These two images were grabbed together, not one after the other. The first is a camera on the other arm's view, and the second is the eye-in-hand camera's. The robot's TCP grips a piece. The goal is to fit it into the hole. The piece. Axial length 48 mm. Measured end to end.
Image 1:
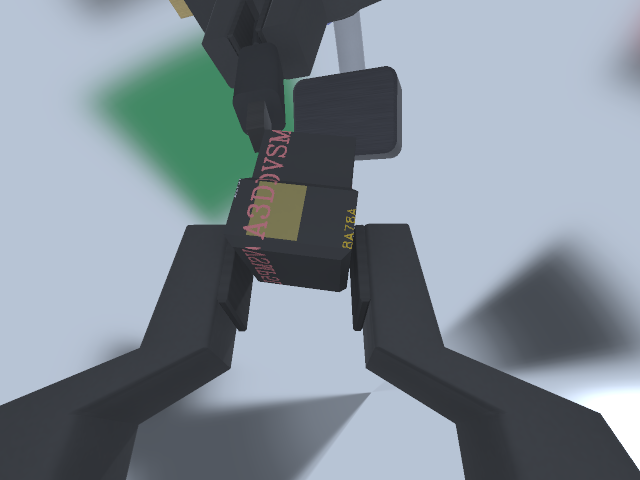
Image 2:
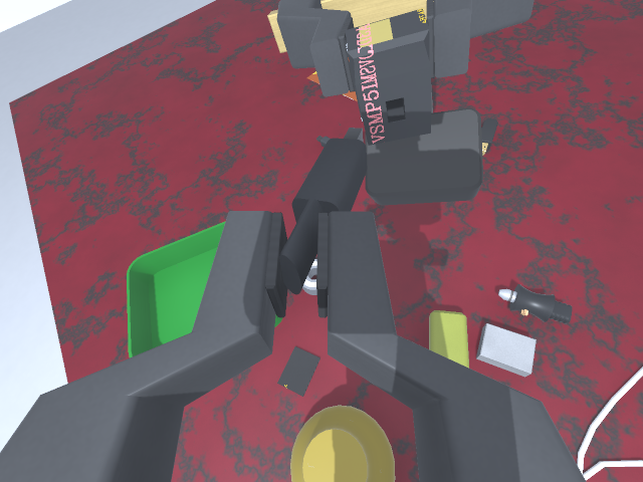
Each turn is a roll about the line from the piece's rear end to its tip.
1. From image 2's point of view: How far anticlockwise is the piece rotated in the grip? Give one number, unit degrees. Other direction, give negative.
7
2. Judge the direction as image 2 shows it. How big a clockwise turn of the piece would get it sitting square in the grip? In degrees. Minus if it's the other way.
7
